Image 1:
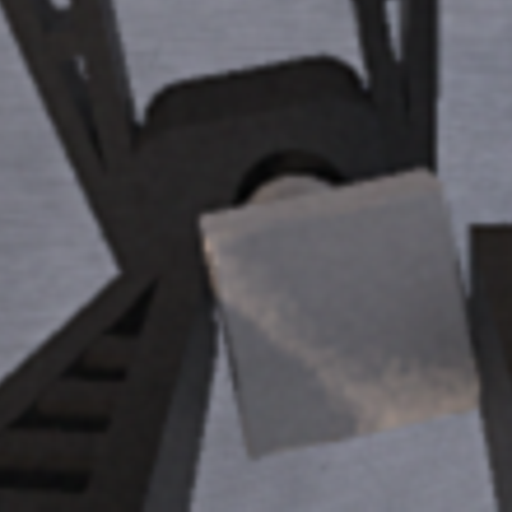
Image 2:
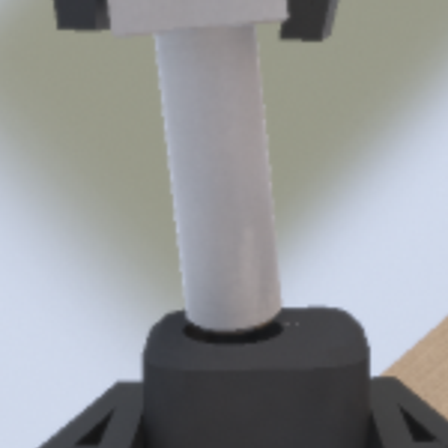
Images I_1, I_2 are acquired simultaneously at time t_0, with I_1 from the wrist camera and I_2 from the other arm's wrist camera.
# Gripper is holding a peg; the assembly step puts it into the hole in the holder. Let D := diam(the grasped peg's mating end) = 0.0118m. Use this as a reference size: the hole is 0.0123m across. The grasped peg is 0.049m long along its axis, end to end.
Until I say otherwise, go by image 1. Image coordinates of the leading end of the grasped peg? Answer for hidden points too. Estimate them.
x=295, y=229
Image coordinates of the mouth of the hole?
x=292, y=203
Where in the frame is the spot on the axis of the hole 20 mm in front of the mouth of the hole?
x=299, y=268
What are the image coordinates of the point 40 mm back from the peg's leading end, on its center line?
x=335, y=302
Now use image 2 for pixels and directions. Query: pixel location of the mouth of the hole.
x=232, y=329
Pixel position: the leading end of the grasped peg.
x=234, y=316
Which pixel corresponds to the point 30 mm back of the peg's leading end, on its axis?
x=211, y=87
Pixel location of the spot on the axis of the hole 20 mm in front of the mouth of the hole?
x=231, y=171
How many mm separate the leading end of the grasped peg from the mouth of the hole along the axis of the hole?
1.0 mm
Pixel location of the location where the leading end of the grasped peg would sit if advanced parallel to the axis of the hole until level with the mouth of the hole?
x=234, y=323
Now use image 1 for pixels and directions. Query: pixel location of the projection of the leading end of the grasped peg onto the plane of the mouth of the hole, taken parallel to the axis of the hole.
x=294, y=226
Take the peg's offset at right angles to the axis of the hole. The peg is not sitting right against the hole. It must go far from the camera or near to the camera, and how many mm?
Near to the camera, by 2.7 mm.
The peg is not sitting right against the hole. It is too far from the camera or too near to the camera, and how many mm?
Too far from the camera, by 2.7 mm.
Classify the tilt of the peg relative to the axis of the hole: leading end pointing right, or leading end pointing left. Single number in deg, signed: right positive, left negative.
-4
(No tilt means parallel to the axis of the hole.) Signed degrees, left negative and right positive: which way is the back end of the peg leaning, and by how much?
+4°
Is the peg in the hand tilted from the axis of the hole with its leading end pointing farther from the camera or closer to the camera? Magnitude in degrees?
Farther, 10°
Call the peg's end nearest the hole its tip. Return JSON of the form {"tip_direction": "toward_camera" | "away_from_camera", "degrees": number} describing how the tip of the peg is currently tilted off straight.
{"tip_direction": "away_from_camera", "degrees": 10}
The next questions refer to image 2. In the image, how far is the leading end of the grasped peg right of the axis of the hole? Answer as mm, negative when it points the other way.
0.3
